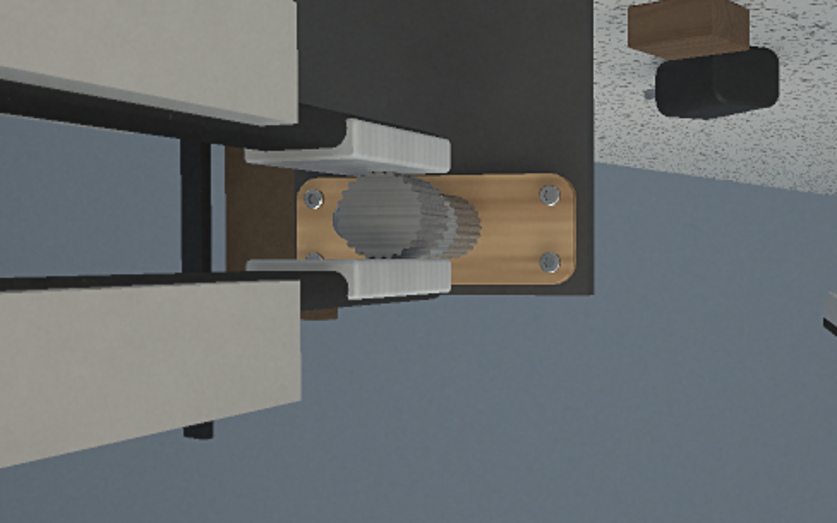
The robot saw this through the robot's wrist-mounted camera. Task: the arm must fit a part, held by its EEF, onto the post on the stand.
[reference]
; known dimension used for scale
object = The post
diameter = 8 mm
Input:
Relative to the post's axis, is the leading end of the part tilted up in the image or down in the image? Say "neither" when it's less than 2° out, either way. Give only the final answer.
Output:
neither
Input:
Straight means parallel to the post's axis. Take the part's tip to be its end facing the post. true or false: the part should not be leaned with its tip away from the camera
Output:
true
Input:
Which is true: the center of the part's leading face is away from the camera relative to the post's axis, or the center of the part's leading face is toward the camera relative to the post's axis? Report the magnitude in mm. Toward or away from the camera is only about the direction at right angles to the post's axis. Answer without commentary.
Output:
Toward, 13 mm
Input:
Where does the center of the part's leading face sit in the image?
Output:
(409, 218)
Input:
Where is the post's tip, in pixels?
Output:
(349, 219)
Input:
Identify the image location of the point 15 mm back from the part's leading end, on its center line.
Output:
(383, 215)
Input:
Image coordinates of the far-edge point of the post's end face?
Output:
(334, 218)
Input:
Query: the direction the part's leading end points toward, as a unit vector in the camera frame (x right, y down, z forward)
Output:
[0.13, -0.02, 0.99]
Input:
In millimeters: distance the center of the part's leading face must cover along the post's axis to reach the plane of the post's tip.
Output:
1 mm
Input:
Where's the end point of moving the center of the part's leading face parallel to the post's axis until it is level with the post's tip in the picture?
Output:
(411, 218)
